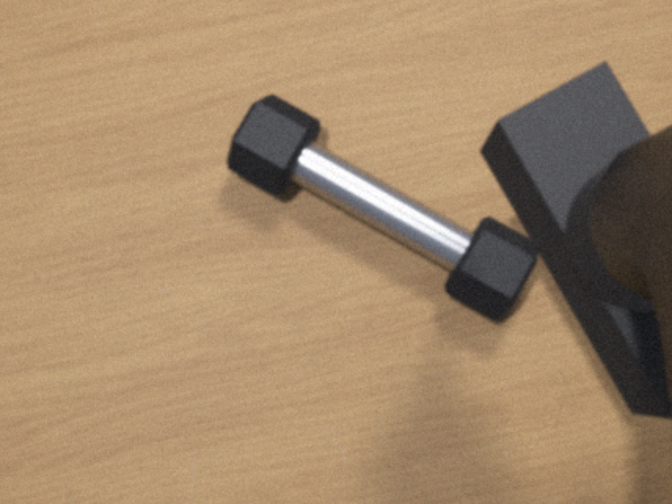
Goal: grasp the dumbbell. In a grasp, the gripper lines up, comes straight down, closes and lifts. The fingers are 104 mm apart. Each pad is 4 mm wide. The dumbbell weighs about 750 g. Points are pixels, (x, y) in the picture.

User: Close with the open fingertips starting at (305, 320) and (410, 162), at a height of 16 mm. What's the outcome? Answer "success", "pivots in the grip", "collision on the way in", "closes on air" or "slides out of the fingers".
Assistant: success
